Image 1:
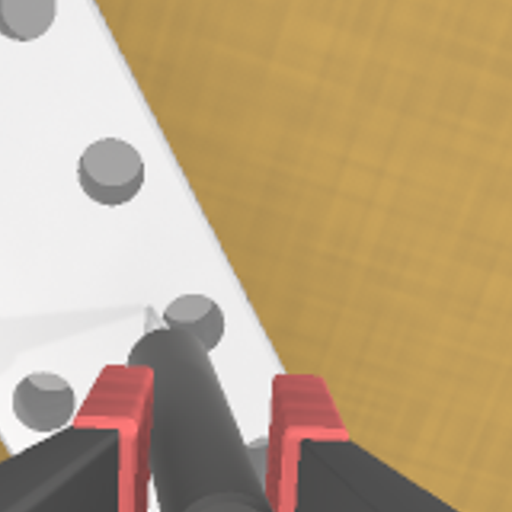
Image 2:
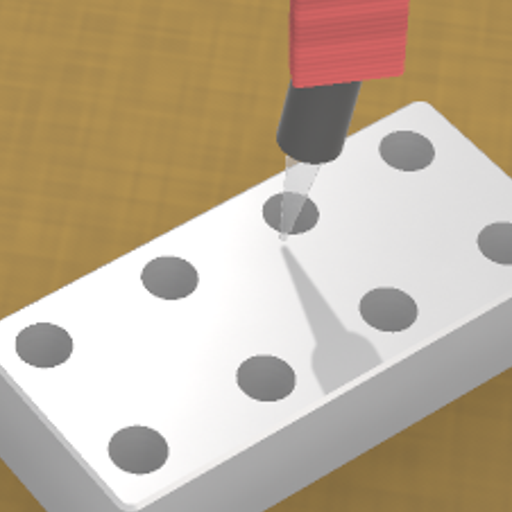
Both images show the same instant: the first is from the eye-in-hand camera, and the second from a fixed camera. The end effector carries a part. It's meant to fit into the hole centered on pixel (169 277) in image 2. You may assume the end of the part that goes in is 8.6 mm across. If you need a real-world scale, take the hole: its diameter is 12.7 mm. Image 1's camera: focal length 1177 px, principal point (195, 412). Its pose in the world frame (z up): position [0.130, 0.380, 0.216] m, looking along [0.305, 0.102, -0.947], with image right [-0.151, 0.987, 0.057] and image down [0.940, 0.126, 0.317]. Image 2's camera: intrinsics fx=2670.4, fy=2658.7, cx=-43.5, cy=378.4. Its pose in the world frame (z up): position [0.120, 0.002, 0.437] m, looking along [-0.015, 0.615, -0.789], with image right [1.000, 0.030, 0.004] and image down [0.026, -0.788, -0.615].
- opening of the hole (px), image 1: (111, 172)
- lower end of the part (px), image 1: (149, 309)
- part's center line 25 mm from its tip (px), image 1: (165, 358)
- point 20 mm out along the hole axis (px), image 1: (109, 186)
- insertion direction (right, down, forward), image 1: [-0.06, -0.32, 0.95]
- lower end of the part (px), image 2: (282, 238)
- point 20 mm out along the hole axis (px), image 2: (176, 217)
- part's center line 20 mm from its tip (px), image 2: (301, 171)
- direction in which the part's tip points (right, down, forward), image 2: [-0.11, 0.69, 0.72]
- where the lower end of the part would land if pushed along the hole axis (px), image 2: (282, 243)
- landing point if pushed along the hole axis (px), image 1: (149, 307)

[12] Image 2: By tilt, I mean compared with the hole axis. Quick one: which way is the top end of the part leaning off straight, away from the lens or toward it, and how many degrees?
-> Away from the lens, 7°

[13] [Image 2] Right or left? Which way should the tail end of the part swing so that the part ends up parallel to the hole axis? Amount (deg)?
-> 5° left

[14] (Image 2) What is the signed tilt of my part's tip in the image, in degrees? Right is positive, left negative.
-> -5°

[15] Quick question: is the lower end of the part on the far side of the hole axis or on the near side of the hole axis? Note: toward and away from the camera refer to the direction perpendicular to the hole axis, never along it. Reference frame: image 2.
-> far side

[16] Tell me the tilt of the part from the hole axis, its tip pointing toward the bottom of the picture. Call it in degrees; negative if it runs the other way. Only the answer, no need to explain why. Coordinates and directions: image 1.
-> -7

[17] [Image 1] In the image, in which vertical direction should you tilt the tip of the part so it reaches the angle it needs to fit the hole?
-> Down
